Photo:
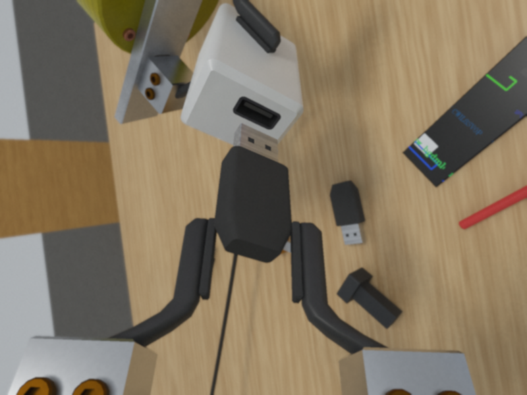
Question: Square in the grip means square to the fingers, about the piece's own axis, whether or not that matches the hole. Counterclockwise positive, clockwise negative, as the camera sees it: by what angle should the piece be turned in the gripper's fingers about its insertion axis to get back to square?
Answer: 27°
